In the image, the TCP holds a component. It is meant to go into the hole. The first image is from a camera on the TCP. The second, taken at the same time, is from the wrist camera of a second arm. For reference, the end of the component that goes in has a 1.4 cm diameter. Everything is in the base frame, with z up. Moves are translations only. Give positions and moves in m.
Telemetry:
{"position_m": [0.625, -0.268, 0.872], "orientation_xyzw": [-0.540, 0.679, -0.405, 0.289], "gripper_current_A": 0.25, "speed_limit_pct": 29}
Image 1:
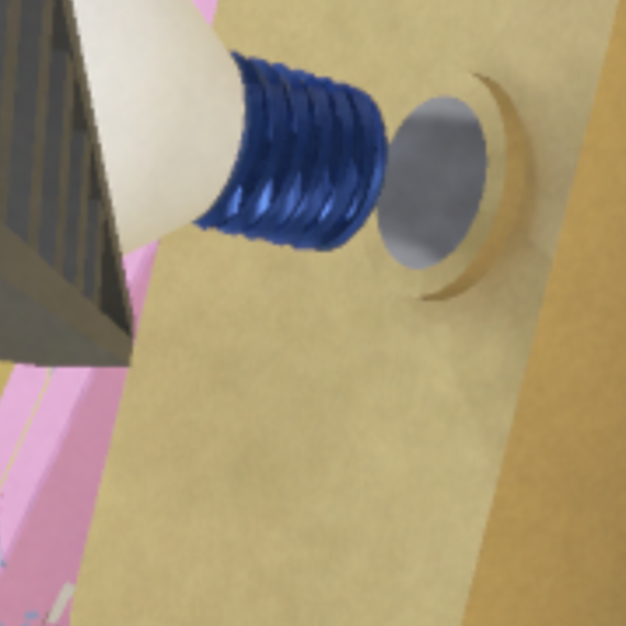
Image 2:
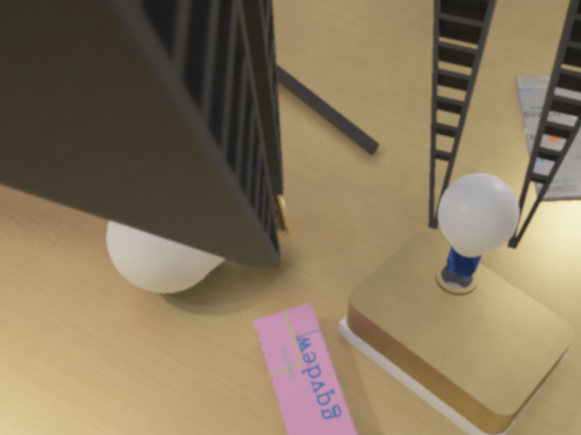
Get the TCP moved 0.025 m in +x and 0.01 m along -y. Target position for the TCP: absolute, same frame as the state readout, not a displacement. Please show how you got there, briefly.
Now at [0.625, -0.268, 0.872]
Move by [0.025, -0.010, 0.000]
x: 0.625 + 0.025 = 0.650
y: -0.268 - 0.010 = -0.278
z: 0.872 + 0.000 = 0.872
Answer: [0.650, -0.278, 0.872]
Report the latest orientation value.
[-0.540, 0.679, -0.405, 0.289]
